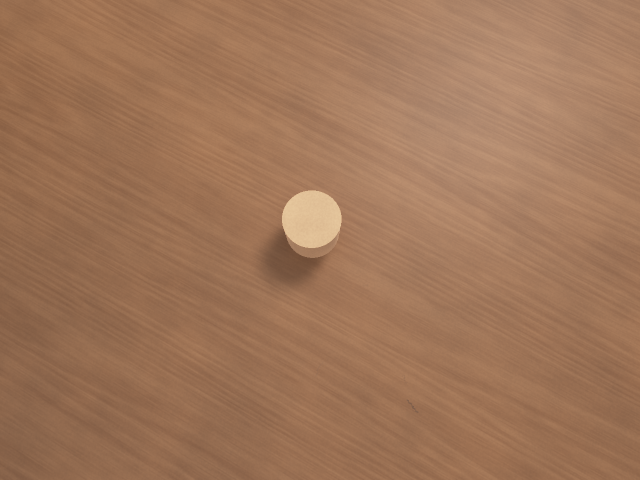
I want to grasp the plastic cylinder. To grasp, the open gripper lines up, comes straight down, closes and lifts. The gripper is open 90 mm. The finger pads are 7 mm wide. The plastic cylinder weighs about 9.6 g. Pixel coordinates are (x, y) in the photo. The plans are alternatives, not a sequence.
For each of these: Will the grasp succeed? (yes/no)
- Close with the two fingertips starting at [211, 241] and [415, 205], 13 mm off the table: yes
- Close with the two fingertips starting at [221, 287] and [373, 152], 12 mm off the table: yes
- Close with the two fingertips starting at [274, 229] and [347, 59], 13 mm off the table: no
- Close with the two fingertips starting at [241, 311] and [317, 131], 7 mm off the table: no
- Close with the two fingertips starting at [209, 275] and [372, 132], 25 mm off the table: no
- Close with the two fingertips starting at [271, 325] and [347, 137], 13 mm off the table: yes
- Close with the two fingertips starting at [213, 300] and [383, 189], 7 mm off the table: yes
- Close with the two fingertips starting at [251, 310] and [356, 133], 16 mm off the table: yes
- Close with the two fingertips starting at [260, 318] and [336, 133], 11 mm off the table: yes
